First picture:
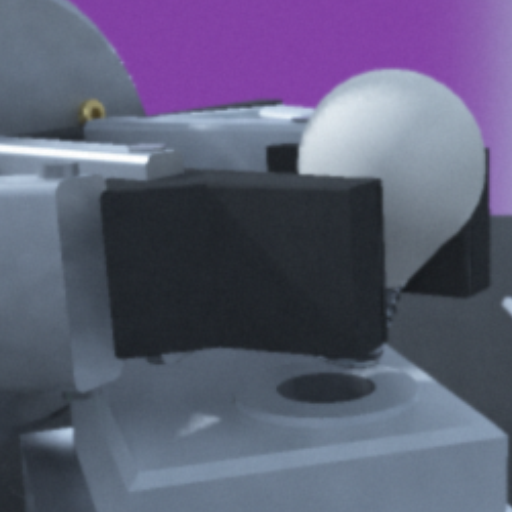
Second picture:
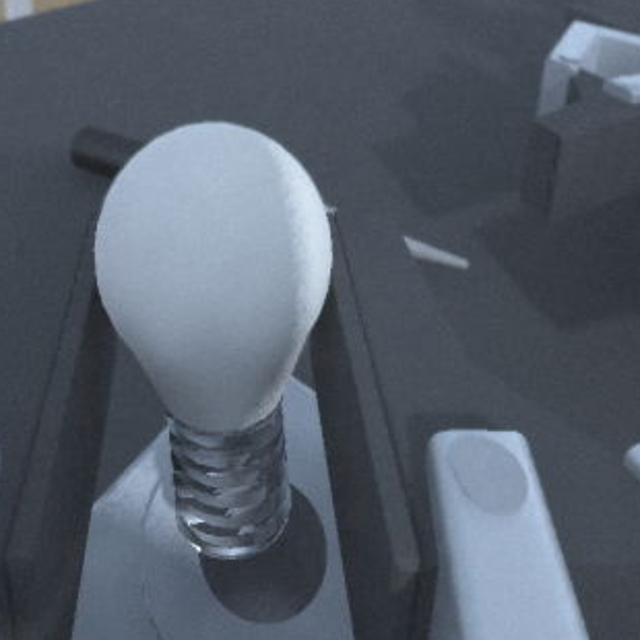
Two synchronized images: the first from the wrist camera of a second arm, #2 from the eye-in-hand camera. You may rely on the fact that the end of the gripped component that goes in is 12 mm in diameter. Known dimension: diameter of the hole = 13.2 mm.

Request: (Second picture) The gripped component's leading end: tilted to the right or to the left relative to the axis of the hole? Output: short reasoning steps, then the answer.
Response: Leading end at (232, 509)
30 mm back along its center line: (210, 208)
If it were straight, that would be at (228, 260)
The difference has a component of 21.2 px to the left
At about 10.47 px/mm, that's 21.2 / 10.47 = 2.0 mm
Its top leans asin(2.0 / 30) = 4° that way, so its leading end points to the right
Answer: right
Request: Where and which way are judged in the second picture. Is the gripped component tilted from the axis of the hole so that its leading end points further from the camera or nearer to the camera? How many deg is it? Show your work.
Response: If it were straight, the gripped component would be seen about 34° from end-on
It's seen about 50° from end-on
Its top leans 50 - 34 = 16° further from the camera, so its leading end points nearer to the camera
Answer: nearer, 16°
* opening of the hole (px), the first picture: (326, 387)
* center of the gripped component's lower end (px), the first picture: (338, 350)
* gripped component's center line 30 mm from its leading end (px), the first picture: (400, 137)
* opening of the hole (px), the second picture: (262, 542)
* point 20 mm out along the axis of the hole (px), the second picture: (262, 388)
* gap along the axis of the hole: 4.4 mm
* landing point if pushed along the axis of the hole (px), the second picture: (233, 541)
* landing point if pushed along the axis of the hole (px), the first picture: (338, 381)
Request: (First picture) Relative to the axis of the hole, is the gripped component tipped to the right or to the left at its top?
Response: right
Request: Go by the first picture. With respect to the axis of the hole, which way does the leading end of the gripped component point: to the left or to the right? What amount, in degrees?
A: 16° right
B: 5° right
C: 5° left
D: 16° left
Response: D
